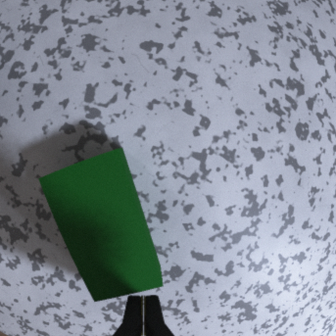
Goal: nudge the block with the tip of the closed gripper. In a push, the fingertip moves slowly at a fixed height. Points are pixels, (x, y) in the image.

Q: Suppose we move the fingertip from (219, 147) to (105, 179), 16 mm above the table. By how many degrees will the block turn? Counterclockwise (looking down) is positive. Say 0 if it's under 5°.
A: 24
